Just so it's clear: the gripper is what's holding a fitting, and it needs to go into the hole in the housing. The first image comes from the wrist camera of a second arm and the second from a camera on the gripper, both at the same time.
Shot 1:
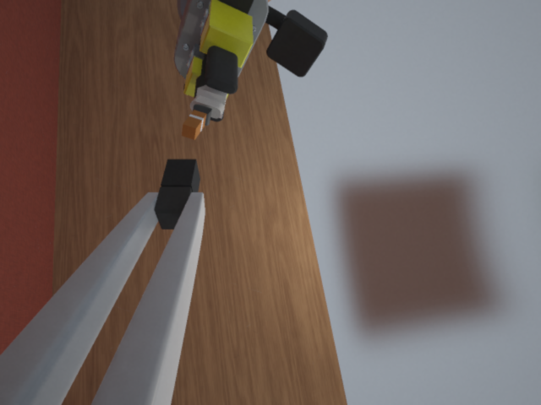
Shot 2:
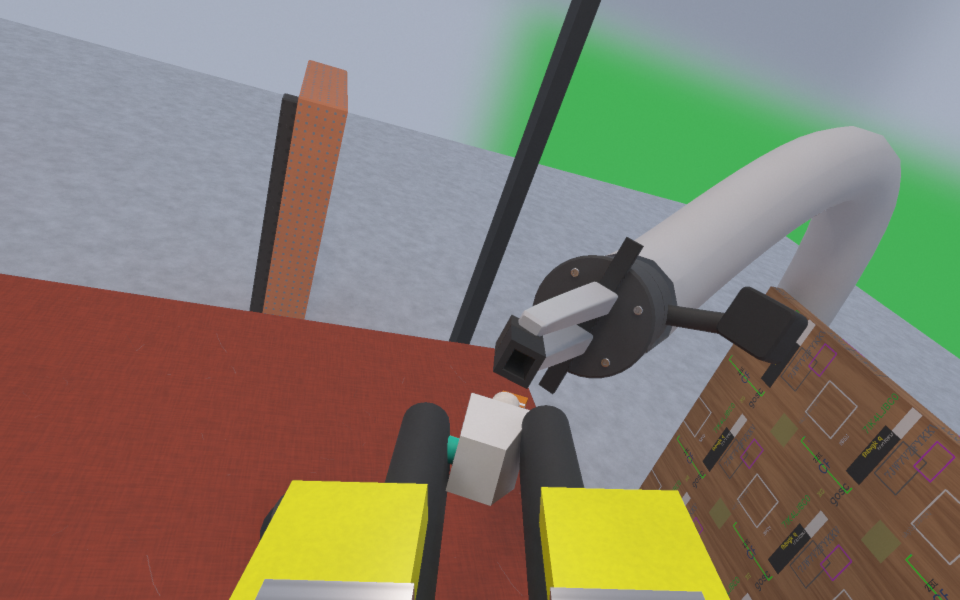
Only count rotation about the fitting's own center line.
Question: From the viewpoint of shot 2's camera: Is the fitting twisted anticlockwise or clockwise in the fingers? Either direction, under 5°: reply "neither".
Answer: clockwise

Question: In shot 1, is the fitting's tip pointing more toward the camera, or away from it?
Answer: toward

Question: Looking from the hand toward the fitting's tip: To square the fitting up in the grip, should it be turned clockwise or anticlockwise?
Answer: anticlockwise
